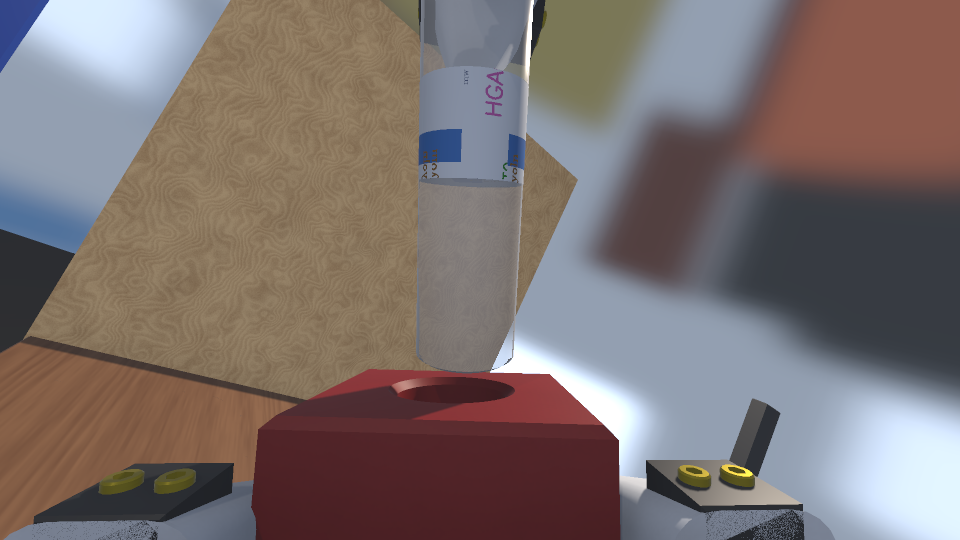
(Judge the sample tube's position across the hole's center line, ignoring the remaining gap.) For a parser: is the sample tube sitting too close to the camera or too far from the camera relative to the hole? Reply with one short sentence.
It is too far from the camera.

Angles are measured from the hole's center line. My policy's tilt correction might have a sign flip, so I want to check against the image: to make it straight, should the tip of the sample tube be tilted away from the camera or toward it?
The tip should be tilted toward the camera.

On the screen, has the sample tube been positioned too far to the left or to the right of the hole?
It has been positioned too far to the right.
